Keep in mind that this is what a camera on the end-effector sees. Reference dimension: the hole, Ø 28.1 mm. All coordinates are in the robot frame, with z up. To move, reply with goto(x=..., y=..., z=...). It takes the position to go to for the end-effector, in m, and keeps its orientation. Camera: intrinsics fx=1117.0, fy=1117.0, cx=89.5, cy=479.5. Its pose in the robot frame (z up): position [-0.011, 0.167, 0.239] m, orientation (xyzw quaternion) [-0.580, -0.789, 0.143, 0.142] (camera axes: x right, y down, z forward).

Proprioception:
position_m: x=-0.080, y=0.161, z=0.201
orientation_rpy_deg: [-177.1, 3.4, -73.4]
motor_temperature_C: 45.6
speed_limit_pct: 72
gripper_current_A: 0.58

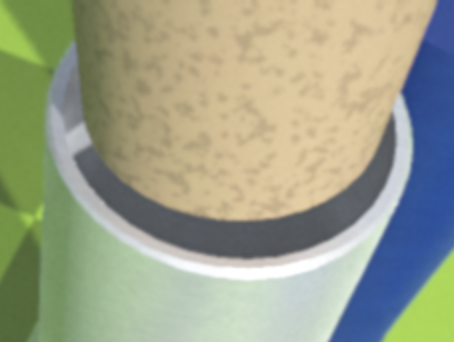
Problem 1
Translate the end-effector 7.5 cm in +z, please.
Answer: goto(x=-0.080, y=0.161, z=0.276)
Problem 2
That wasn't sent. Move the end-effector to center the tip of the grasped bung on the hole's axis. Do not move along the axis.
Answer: goto(x=-0.080, y=0.161, z=0.201)
